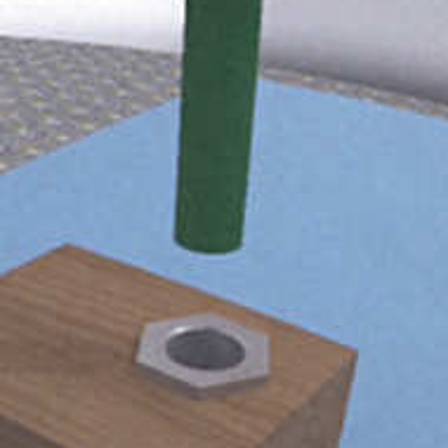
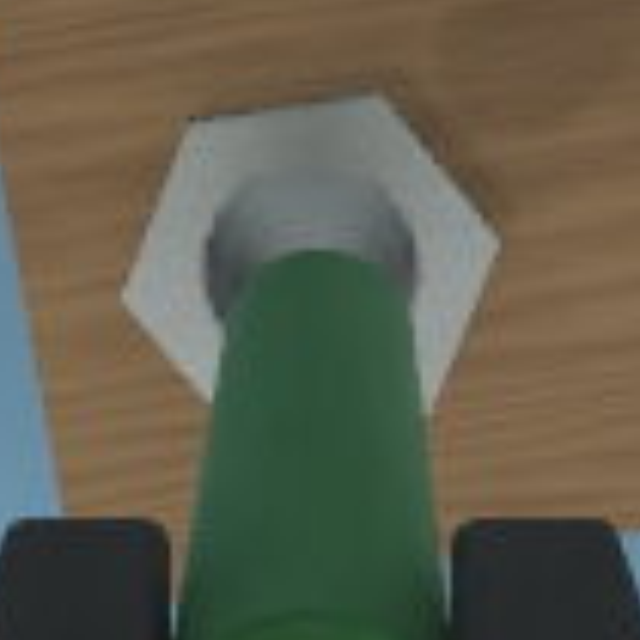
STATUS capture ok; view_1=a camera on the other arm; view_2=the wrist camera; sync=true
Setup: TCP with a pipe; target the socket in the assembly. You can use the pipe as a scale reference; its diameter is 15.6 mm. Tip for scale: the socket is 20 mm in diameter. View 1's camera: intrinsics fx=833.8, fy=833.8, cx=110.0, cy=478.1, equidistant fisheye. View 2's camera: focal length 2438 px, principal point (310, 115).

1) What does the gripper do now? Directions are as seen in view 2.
It's lined up and straight, so guide it straight in.
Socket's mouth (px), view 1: (205, 347)
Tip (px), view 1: (207, 240)
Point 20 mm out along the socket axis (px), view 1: (211, 273)
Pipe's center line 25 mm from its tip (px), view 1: (215, 134)
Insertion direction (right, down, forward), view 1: [-0.01, 0.76, 0.64]
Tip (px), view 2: (319, 342)
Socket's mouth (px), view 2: (310, 271)
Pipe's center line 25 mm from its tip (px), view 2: (317, 435)
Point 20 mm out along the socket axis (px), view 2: (309, 327)
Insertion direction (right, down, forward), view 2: [0.00, -0.18, 0.98]
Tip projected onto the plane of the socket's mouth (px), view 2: (319, 261)
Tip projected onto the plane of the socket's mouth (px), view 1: (199, 347)
